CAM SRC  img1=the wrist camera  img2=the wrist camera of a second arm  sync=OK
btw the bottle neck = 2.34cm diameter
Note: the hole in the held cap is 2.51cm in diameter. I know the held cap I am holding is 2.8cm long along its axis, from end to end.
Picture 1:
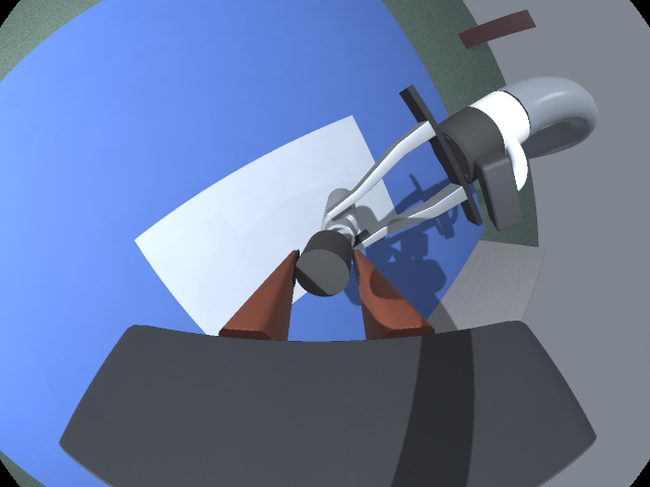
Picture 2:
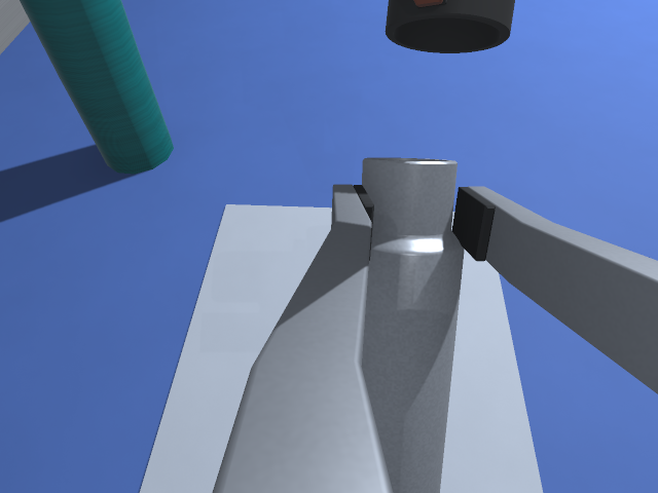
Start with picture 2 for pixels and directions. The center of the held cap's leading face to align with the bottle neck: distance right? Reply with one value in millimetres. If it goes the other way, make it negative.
-6.5
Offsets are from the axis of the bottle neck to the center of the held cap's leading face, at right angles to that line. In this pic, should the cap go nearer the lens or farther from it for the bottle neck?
Nearer
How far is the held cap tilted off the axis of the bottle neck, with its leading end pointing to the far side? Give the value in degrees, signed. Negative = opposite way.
-4
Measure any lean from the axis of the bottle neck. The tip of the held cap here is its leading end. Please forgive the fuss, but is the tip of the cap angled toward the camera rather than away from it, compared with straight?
Yes
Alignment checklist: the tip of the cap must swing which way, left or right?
right
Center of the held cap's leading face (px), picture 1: (329, 251)
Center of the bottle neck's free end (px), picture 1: (339, 239)
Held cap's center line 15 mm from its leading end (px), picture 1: (325, 263)
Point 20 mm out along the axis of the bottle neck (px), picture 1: (338, 252)
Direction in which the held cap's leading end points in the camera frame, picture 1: [0.17, -0.41, 0.90]
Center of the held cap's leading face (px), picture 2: (445, 36)
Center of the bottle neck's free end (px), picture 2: (409, 159)
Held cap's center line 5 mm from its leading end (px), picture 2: (448, 14)
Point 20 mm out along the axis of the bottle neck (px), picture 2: (415, 74)
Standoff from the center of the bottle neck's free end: 29.1 mm
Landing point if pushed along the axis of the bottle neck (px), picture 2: (435, 159)
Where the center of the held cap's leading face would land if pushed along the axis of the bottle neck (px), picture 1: (331, 233)
